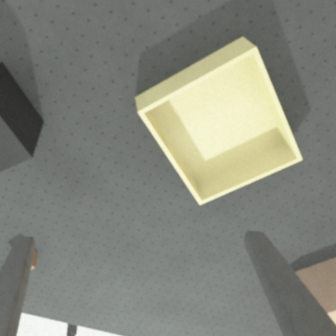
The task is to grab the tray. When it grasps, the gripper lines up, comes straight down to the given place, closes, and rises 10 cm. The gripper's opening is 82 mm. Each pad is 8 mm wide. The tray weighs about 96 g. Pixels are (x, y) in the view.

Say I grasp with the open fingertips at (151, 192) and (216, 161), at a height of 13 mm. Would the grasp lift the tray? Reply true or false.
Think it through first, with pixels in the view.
Way in: clear.
The fingers overlap it by 19 mm from their tips.
Width at the pads: 3 mm
Once gripped, the pads press on it head-on.
Weight: about 96 g
Center of mass: (217, 125), 69 mm horizontally from the middle of where it's gripped
The pads can hold that.
Answer: true
